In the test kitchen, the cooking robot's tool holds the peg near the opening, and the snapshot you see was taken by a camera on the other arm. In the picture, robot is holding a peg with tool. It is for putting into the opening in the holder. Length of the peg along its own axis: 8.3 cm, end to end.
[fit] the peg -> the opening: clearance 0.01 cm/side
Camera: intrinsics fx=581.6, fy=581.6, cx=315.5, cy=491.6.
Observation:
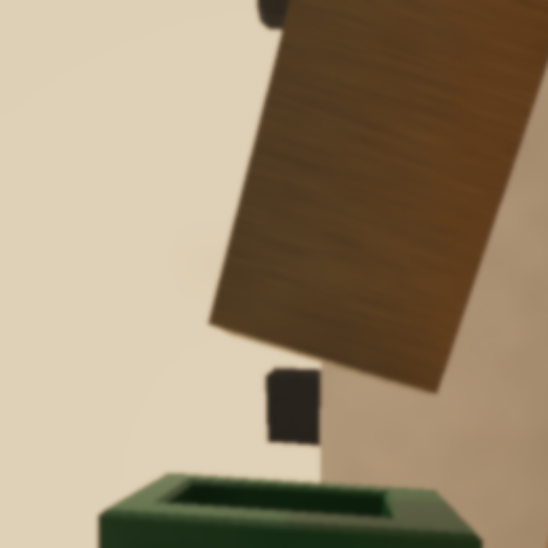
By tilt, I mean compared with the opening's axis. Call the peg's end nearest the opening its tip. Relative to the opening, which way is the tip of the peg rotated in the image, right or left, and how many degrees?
Left, 13 degrees
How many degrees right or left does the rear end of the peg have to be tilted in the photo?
13° left.
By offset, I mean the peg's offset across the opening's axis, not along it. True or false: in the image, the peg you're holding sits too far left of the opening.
False
